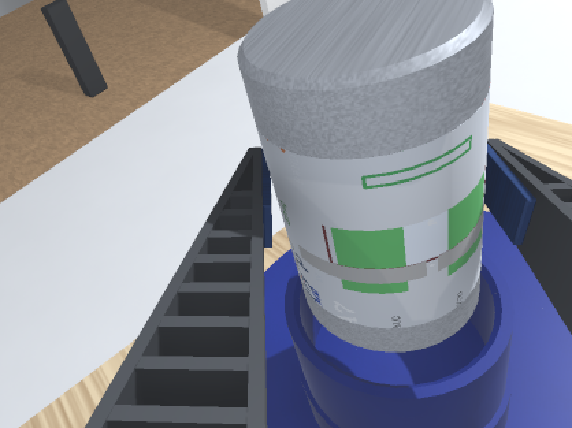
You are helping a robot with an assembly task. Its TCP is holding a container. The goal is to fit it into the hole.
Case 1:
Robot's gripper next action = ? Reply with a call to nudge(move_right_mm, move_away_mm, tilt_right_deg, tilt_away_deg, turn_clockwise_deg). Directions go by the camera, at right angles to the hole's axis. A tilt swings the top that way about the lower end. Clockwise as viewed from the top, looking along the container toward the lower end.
nudge(0.4, 1.5, 0, 0, 0)

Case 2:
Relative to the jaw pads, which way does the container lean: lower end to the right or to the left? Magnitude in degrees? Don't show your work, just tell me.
12° right

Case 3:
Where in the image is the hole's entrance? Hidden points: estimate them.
[389, 295]

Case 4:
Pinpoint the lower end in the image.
[386, 281]

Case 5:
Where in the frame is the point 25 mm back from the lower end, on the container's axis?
[380, 234]

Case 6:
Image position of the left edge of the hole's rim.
[298, 299]

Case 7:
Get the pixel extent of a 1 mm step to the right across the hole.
2.8

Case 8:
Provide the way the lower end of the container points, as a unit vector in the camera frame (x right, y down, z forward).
[0.29, 0.75, 0.59]

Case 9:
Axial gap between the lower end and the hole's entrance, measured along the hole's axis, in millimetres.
10 mm

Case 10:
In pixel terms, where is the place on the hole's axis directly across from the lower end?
[387, 278]

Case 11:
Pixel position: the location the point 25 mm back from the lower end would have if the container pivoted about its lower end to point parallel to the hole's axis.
[380, 234]

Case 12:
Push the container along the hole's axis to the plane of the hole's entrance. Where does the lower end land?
[388, 298]
